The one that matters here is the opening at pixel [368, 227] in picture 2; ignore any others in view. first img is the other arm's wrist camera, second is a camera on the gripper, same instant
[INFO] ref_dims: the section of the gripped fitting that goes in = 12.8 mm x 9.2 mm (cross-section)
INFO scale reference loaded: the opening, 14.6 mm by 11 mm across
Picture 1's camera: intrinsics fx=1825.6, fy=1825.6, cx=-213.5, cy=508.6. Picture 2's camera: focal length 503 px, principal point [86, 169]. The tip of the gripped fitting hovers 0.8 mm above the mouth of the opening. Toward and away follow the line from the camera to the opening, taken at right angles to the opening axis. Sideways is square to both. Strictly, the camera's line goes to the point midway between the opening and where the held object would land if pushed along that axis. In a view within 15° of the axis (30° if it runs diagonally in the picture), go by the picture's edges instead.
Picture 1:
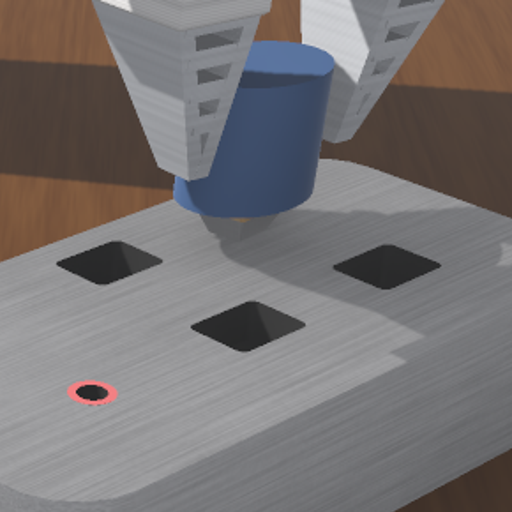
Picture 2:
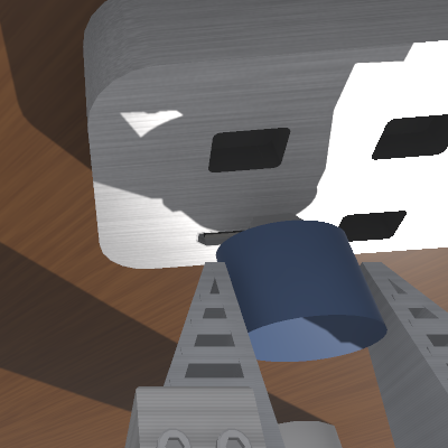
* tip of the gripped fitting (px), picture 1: [237, 229]
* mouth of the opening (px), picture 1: [109, 262]
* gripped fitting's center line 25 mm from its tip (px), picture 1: [259, 80]
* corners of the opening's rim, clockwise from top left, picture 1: [52, 263], [117, 239], [167, 261], [101, 286]
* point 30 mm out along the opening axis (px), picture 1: [124, 79]
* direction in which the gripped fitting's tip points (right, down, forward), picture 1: [-0.01, 0.85, 0.52]
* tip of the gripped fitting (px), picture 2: [271, 223]
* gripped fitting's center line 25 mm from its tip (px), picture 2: [304, 326]
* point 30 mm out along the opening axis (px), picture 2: [434, 352]
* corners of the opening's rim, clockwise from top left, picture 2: [343, 214], [409, 210], [391, 238], [330, 243]
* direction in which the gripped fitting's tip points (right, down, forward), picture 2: [0.00, -0.72, 0.69]
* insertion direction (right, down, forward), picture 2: [-0.04, -0.72, 0.69]
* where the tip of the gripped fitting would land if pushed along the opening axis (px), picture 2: [270, 220]
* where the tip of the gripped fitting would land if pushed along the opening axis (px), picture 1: [237, 234]
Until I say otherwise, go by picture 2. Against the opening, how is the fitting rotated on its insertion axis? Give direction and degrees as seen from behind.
Anticlockwise 7.1°
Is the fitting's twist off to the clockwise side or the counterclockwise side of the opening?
counterclockwise
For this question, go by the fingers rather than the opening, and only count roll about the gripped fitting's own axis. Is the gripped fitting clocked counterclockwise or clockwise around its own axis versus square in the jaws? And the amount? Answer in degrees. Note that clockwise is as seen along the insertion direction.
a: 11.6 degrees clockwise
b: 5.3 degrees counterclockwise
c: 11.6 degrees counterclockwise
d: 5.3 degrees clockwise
c
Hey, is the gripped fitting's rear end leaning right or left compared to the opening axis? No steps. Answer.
left
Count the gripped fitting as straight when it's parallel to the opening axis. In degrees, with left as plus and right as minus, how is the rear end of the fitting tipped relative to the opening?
+1.8°
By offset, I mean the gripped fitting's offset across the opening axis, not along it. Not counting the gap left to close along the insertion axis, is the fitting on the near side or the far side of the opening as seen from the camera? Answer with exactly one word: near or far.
near
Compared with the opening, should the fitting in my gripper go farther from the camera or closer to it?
It should go farther from the camera.
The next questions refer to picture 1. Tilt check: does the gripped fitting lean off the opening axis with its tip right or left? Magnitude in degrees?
left, 1.4 degrees
